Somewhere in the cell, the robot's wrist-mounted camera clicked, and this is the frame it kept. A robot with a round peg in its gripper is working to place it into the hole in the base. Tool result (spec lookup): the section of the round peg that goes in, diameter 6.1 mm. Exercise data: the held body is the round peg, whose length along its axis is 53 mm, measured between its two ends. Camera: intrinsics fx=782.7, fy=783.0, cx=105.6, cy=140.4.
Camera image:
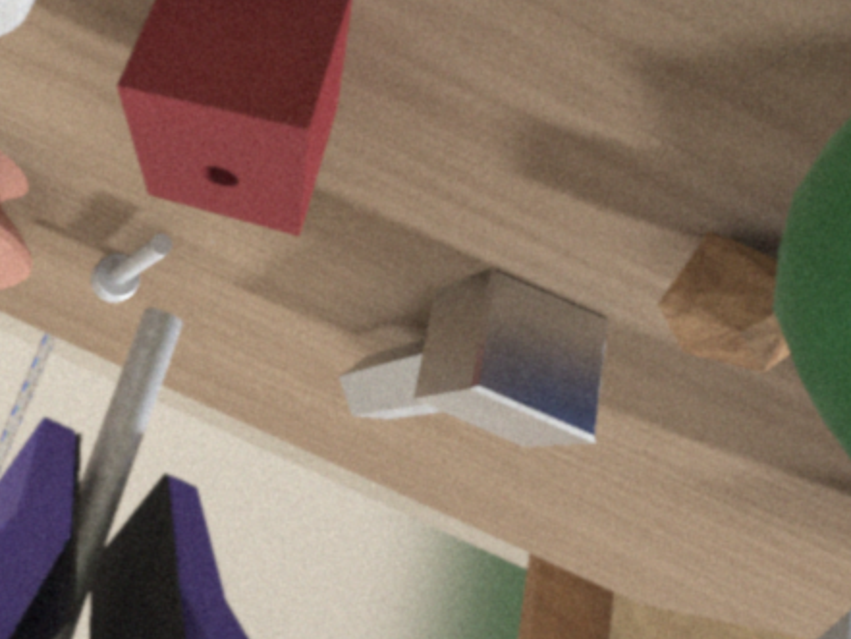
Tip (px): (163, 316)
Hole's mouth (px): (219, 176)
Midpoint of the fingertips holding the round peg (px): (86, 501)
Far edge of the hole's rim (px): (216, 184)
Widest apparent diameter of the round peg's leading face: 40 px
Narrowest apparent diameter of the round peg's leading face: 10 px
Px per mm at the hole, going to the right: 6.3
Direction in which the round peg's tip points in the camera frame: [0.36, -0.83, 0.42]
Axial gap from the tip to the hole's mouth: 24 mm
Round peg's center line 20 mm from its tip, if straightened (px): (115, 448)
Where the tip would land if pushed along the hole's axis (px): (212, 180)
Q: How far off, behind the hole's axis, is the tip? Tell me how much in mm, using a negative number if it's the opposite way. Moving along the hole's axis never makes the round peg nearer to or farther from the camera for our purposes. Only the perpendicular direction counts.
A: 3
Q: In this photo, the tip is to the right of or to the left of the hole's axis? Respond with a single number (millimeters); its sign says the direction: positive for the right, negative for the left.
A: -1
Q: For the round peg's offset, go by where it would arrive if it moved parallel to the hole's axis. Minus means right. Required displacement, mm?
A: -1 mm
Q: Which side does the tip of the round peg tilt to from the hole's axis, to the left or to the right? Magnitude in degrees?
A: 0.0°
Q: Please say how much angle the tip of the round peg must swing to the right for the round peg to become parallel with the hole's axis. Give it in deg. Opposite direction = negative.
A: 0.0
